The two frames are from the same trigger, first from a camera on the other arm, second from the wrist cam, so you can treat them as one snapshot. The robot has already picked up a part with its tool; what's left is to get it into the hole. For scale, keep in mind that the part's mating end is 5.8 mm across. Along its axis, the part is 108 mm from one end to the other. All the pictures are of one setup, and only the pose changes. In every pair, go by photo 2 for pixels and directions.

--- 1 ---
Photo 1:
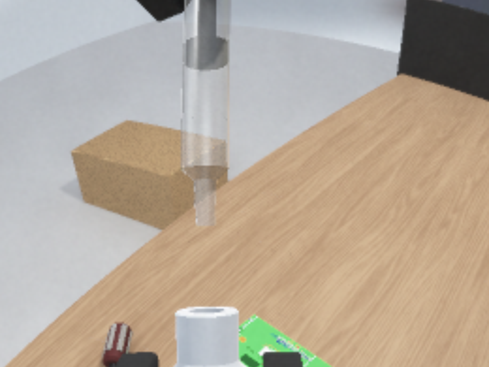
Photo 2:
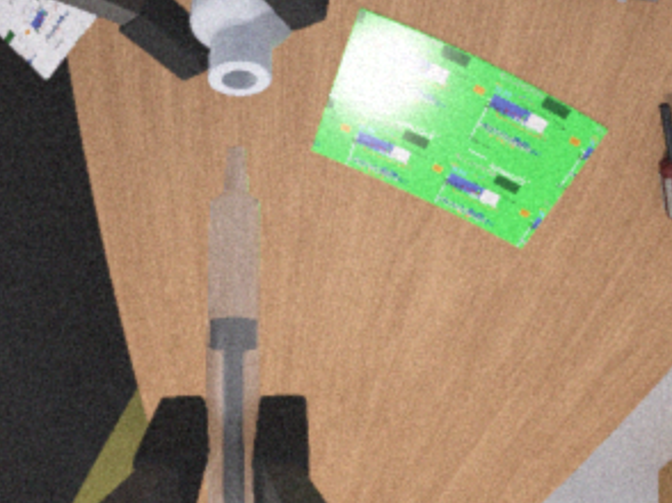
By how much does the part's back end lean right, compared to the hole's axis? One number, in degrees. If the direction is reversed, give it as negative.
0
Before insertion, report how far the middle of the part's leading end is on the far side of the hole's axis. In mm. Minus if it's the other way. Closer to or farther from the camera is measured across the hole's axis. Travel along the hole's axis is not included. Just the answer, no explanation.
0.0
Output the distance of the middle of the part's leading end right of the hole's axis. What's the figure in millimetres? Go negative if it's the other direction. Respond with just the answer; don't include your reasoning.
0.0
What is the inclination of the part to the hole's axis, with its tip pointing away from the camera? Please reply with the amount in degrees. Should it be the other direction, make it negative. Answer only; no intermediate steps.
0
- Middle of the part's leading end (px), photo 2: (237, 150)

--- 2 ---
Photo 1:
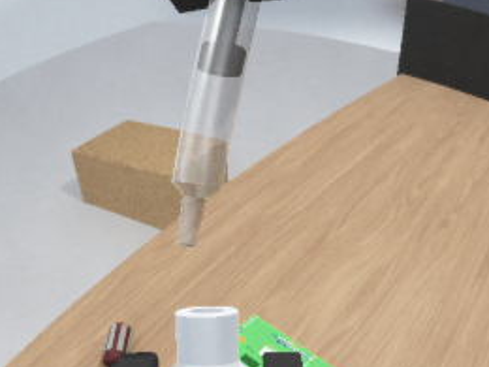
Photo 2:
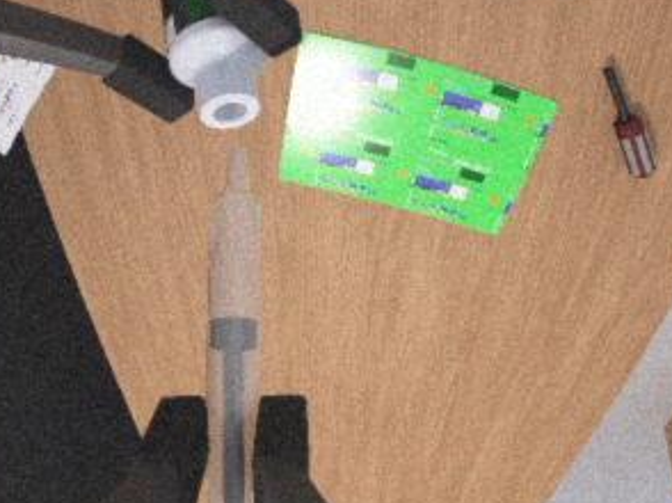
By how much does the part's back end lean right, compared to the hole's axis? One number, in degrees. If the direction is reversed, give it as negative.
-11
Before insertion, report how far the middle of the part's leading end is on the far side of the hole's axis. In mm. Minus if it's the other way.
-7.1
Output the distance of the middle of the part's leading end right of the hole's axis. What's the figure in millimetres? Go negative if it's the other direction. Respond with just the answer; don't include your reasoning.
-0.1
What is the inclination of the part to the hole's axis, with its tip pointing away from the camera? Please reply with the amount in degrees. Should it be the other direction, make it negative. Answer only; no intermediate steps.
-3
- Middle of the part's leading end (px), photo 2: (237, 150)

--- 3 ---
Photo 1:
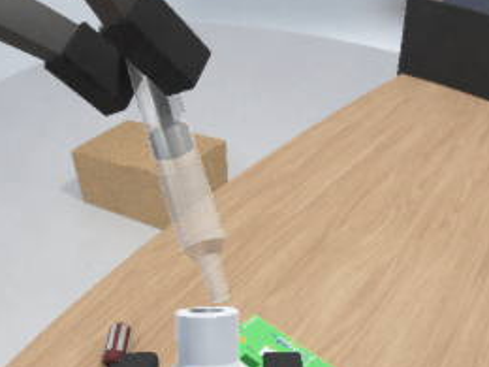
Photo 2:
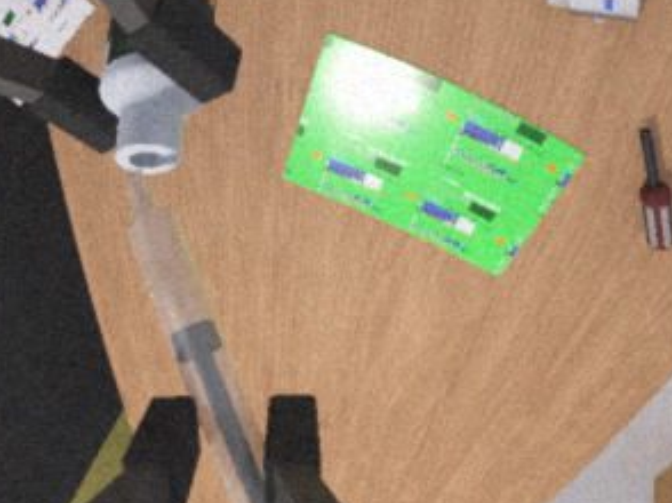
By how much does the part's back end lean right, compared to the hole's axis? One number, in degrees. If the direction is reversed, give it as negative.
21
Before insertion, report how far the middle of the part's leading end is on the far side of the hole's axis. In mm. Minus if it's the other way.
2.0
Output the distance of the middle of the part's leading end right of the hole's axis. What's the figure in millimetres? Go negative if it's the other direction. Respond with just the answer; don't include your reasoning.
-3.4
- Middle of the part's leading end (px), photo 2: (132, 172)

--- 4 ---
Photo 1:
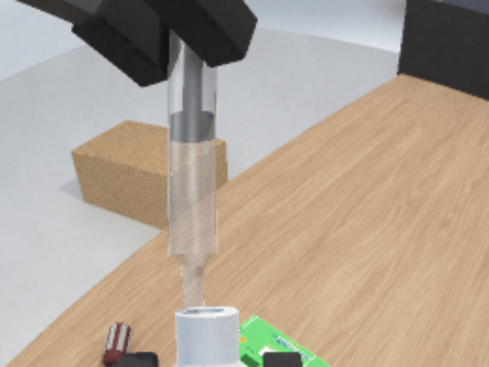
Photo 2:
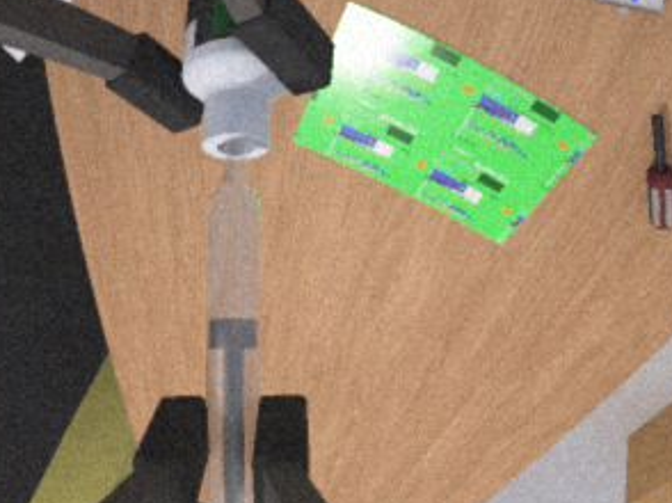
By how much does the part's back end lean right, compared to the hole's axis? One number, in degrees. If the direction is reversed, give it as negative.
0
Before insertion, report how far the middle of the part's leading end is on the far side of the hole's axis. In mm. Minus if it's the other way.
-4.6
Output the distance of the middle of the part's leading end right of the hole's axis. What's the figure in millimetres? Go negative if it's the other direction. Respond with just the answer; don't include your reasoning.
0.0
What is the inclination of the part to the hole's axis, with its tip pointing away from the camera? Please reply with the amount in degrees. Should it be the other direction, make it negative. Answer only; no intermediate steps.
0
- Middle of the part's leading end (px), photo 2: (236, 141)

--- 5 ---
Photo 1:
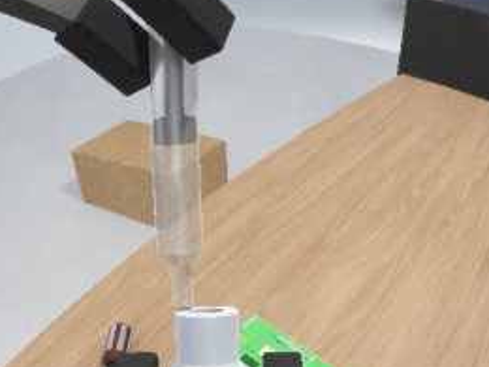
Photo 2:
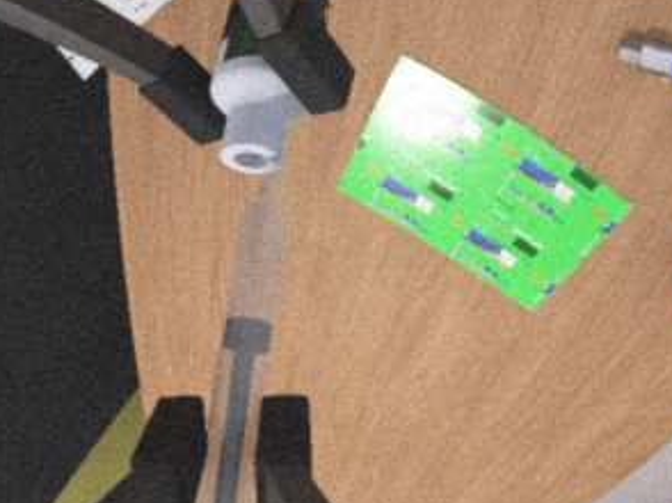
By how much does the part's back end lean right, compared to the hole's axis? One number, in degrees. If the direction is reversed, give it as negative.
-1
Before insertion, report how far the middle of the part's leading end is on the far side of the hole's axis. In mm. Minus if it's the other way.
-2.7
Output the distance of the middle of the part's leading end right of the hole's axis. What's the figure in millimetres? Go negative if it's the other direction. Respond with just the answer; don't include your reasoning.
6.0
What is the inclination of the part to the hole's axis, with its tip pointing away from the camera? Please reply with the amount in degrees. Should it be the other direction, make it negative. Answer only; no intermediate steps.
3
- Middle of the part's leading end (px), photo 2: (275, 160)
